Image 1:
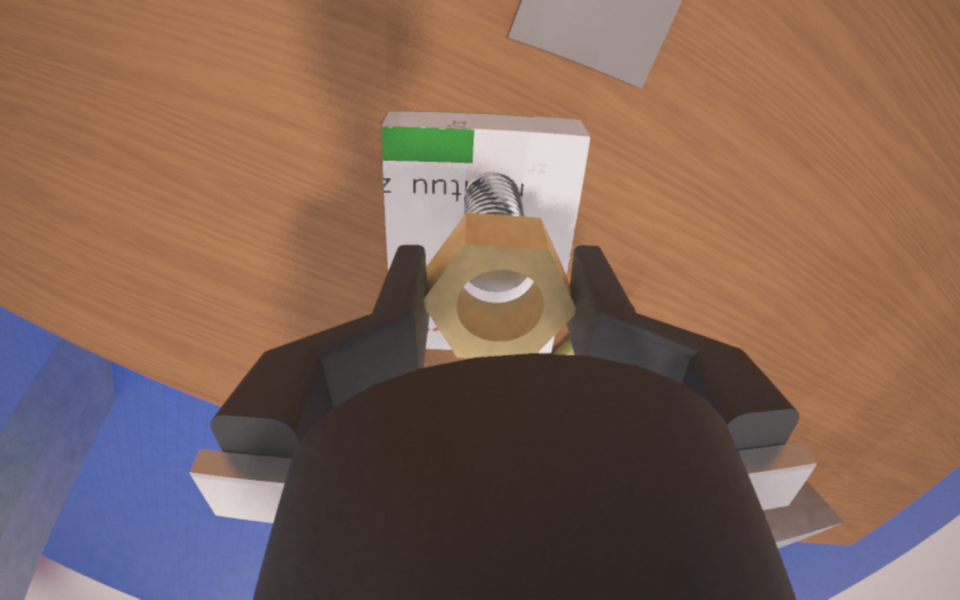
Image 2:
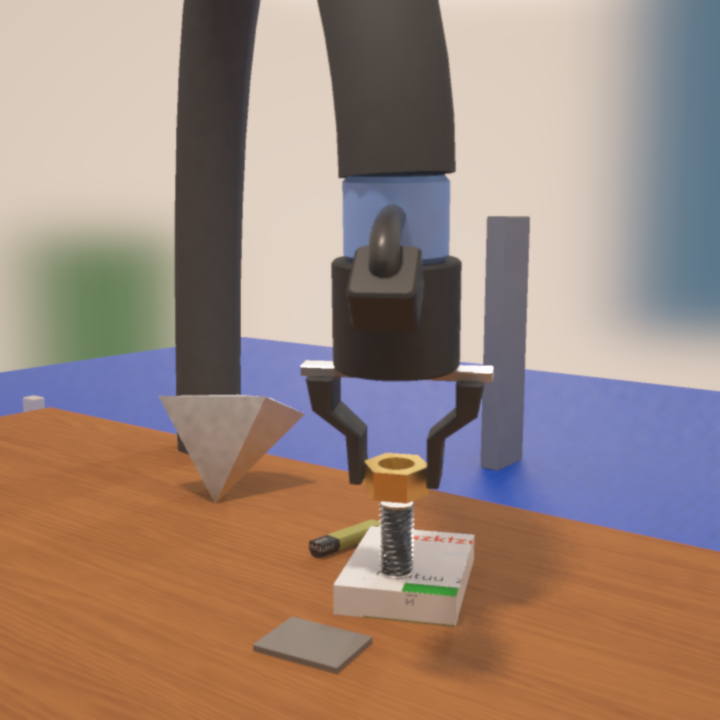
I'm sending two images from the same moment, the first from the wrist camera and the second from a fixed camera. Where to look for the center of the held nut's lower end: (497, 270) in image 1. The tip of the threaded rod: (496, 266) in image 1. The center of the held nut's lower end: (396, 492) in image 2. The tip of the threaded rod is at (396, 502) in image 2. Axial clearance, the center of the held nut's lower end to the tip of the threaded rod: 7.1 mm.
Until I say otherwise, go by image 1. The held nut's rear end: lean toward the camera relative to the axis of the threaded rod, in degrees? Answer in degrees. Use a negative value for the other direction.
5

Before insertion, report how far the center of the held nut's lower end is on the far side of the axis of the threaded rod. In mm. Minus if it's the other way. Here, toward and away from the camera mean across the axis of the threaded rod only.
-3.9

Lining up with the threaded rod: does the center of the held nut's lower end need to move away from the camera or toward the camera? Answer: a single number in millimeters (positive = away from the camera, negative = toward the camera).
3.9
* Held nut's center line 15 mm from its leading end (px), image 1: (499, 302)
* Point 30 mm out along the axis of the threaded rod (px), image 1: (501, 341)
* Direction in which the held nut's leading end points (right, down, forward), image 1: [0.00, -0.55, 0.83]
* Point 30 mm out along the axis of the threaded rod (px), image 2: (397, 450)
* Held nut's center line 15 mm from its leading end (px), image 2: (396, 466)
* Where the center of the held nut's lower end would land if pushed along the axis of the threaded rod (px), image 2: (396, 504)
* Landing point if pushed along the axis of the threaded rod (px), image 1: (496, 254)
